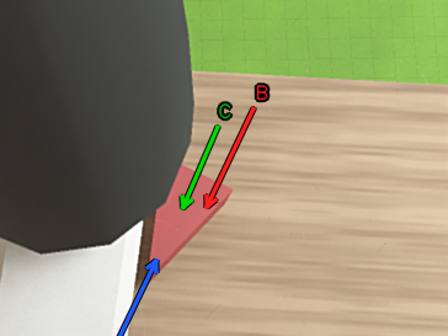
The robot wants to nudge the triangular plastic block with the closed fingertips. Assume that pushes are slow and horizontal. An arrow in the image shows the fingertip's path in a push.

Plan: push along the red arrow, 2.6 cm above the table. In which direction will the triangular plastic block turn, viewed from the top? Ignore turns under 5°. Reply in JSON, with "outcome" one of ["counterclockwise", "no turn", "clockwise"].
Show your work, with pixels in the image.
The push goes from (253, 108) to (207, 206).
In the image, it goes mostly down.
The center of mass is at (179, 214).
The push's line passes right of the center of mass.
Pushing down, right of the center of mass, turns it clockwise.
Answer: {"outcome": "clockwise"}
